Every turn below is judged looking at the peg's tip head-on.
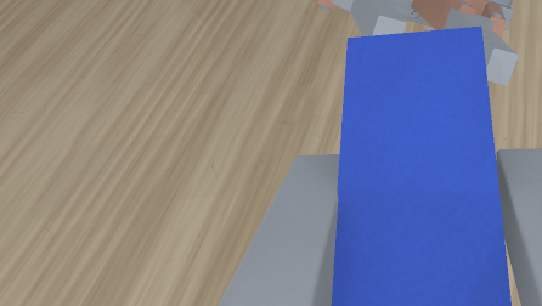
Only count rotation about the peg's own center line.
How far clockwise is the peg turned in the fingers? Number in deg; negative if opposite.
6

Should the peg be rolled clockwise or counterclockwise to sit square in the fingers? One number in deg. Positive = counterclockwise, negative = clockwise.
6
